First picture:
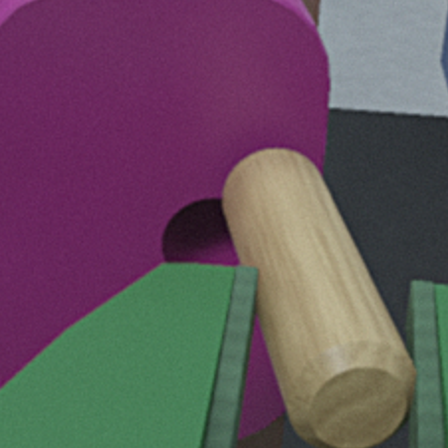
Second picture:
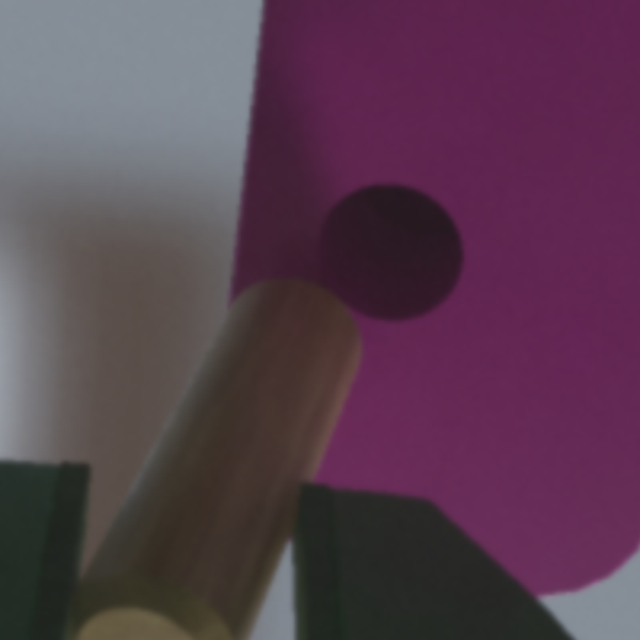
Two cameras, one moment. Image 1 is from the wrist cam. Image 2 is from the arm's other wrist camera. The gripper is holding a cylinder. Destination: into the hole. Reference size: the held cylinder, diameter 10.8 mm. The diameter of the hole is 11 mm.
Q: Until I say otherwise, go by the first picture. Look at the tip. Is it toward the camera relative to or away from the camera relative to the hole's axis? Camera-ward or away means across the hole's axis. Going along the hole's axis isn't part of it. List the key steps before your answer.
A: The first picture: tip at (271, 190), hole at (211, 242)
The second picture: tip at (295, 332), hole at (389, 254)
Let g be the gap along the axis, d the offset away from the first picture's camera, and s the offset to the right in the first picture
s ≈ 7.7 mm
In the first picture it looks -3.8 mm out along the axis: 0.5 g + 0.86 d - 0.05 s = -3.8
In the second picture it looks 8.1 mm out along the axis: 0.43 g - 0.78 d + 0.46 s = 8.1
Solving: g = 1.7 mm, d = -4.9 mm
=> Toward
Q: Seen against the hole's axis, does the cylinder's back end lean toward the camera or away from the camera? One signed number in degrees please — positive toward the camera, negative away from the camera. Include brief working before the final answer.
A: If it were straight, the cylinder would be seen about 29° from end-on
It's seen about 27° from end-on
Its back end leans 29 - 27 = 2° toward the camera, so its tip points away from the camera
=> 2
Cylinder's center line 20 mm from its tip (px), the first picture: (307, 282)
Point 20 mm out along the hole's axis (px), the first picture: (237, 345)
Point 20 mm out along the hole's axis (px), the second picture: (336, 377)
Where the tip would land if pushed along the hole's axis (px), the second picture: (300, 323)
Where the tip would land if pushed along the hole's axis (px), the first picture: (268, 183)
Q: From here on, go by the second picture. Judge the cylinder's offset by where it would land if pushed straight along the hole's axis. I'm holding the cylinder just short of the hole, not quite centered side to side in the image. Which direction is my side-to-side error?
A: Leftward.
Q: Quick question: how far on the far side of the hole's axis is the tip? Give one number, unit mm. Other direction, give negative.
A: 8.3
